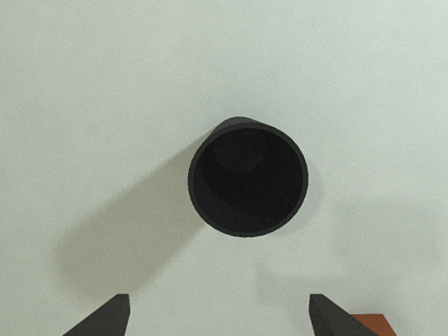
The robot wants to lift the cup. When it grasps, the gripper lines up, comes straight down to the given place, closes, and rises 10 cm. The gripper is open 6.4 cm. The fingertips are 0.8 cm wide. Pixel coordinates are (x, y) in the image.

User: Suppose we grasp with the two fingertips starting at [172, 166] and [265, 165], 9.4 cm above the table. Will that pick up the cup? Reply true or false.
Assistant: true
